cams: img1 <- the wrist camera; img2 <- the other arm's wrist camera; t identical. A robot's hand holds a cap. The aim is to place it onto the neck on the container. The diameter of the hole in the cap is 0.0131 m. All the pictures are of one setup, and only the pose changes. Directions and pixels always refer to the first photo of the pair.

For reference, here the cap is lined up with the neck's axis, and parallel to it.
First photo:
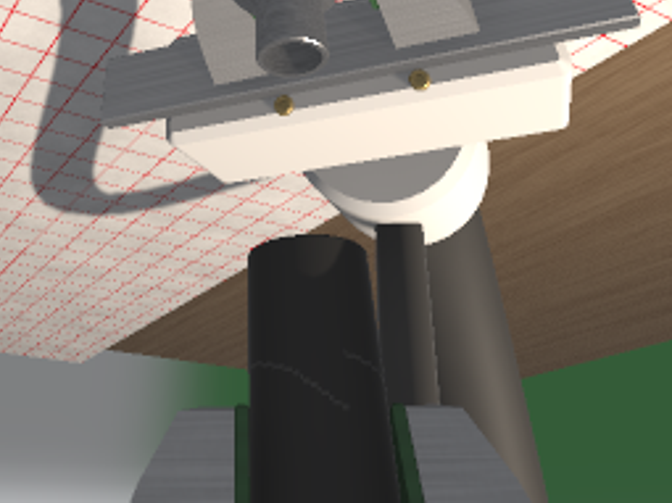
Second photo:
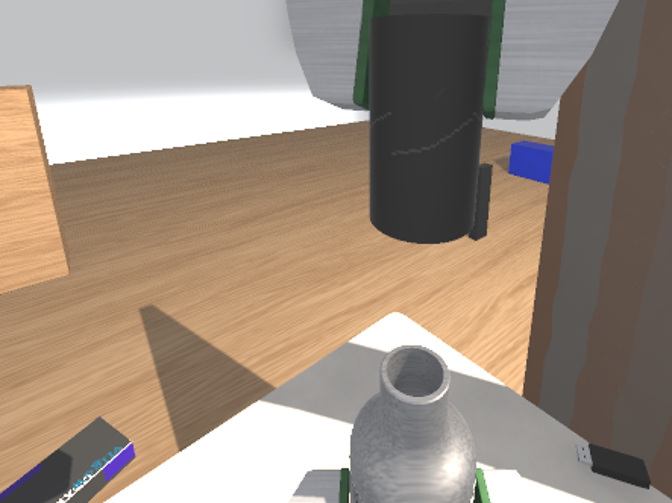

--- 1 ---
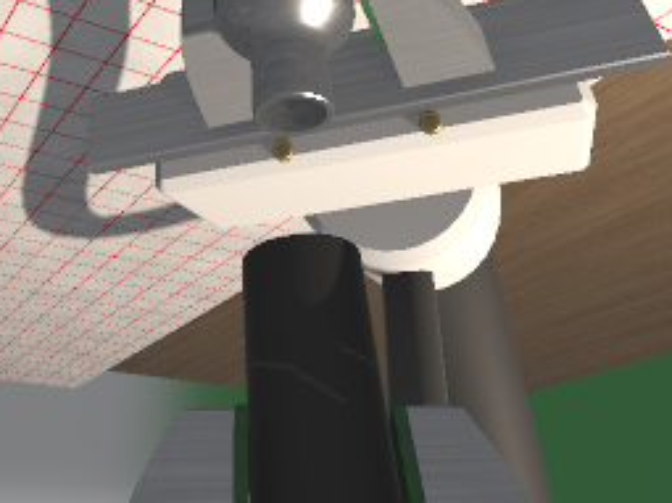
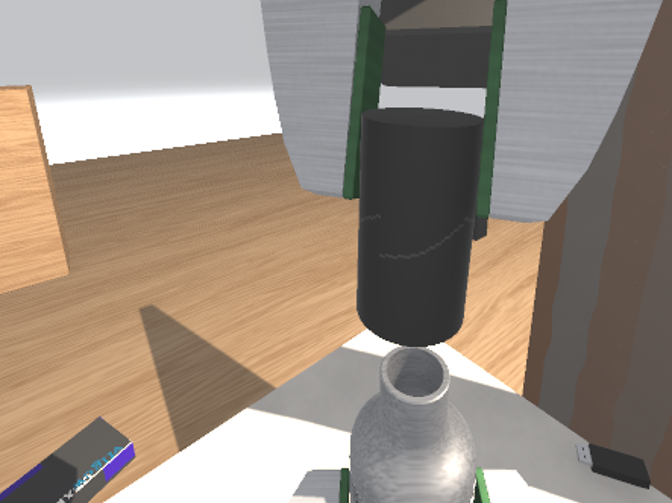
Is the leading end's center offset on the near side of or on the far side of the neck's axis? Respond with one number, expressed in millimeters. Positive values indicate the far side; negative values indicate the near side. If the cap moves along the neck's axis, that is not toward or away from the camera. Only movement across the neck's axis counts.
+5.5
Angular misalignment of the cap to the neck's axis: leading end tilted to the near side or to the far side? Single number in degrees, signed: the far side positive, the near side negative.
+1.8
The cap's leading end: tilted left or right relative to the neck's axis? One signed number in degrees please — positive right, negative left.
-1.4
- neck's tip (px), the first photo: (293, 115)

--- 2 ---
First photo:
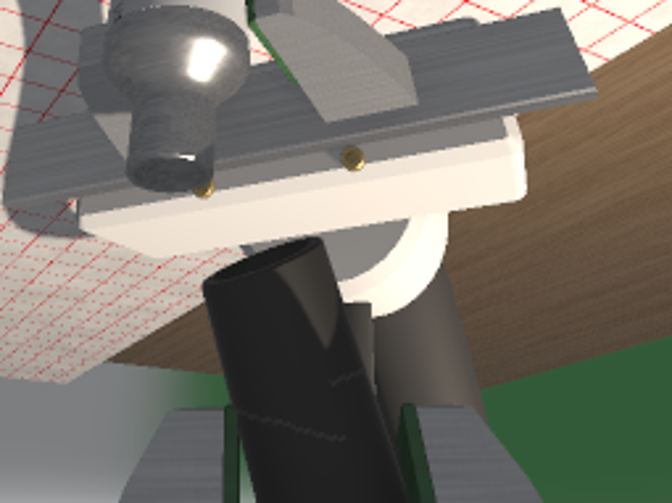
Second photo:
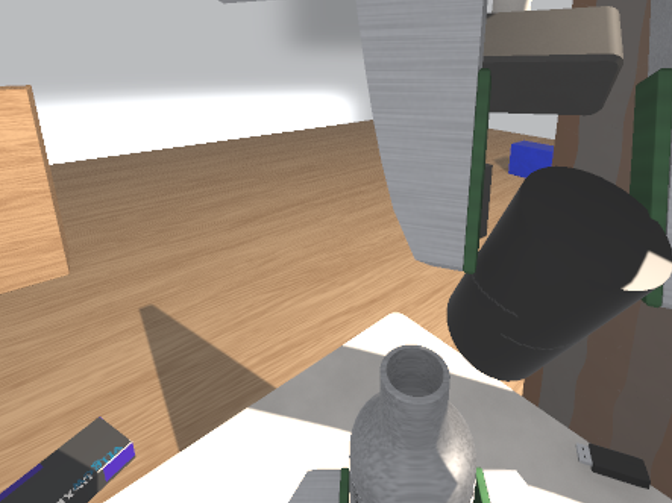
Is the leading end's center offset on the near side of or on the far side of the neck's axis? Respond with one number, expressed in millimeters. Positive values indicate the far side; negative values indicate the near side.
-2.7
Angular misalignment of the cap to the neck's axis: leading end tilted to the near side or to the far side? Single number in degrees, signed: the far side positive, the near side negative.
-23.0
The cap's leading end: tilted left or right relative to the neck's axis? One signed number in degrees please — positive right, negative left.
-17.6
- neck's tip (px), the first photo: (169, 175)
